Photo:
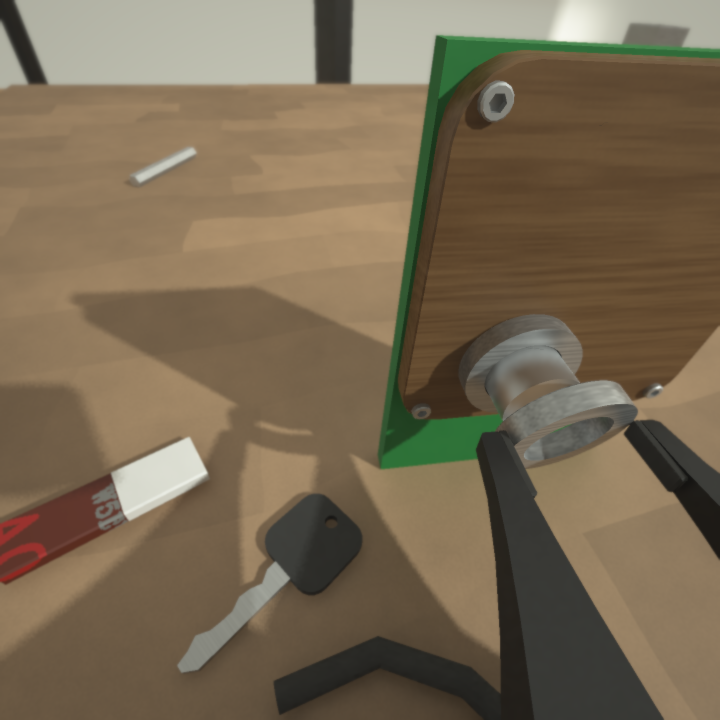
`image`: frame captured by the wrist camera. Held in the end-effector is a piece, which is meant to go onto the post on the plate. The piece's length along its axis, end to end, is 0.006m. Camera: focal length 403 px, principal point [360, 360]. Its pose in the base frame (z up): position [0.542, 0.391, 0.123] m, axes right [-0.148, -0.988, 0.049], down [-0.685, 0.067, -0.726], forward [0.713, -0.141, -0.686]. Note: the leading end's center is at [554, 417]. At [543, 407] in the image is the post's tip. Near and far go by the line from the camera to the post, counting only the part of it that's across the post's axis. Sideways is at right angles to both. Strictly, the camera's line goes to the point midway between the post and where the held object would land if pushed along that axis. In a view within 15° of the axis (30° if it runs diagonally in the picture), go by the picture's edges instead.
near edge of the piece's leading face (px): [541, 396]
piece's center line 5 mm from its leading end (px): [566, 438]
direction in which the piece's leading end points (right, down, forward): [-0.23, -0.78, 0.58]
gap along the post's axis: 2.7 mm
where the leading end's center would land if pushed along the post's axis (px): [548, 407]
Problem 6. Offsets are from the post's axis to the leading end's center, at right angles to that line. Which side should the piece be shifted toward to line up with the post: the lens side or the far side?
the lens side
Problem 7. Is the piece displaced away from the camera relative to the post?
Yes
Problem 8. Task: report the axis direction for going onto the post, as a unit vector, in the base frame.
[1.00, 0.00, 0.00]
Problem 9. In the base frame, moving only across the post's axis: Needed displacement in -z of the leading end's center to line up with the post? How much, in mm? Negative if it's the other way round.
-0.3
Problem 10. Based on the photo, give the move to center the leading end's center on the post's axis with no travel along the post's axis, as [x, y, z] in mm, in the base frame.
[0.0, 1.4, 0.3]
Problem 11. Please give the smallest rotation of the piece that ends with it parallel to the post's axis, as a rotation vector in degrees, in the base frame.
[0, 9, -5]
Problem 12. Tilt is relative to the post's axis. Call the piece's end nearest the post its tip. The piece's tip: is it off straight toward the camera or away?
Toward, by 10.5°.
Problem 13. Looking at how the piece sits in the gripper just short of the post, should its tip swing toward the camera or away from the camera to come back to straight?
Its tip should swing 10.5° away from the camera.
